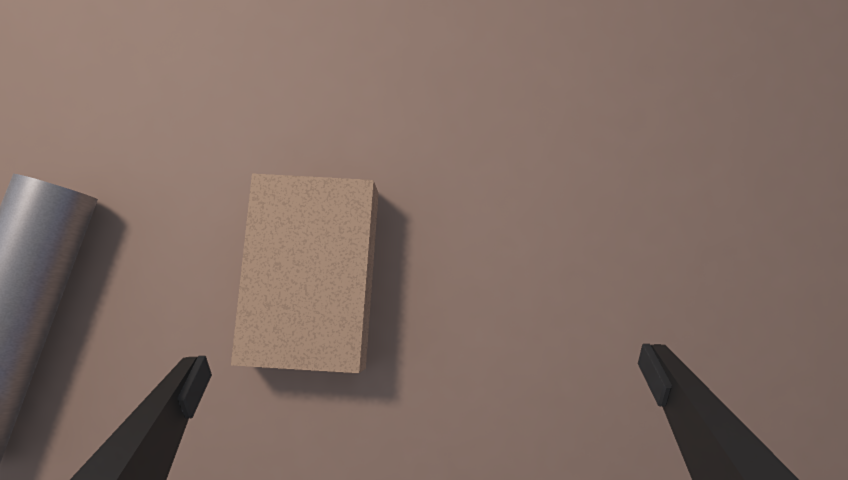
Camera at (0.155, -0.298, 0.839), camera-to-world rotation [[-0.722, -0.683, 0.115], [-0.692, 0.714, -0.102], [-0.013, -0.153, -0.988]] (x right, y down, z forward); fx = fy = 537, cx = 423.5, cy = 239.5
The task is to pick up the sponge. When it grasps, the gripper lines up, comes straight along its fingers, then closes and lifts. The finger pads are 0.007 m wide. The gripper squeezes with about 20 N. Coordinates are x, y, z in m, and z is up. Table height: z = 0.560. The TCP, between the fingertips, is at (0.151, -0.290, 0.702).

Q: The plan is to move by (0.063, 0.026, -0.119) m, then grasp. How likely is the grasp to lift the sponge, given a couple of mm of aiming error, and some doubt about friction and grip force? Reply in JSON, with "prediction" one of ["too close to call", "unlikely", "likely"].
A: {"prediction": "likely"}

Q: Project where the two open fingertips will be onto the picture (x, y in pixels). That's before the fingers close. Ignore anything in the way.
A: (182, 293) and (407, 286)
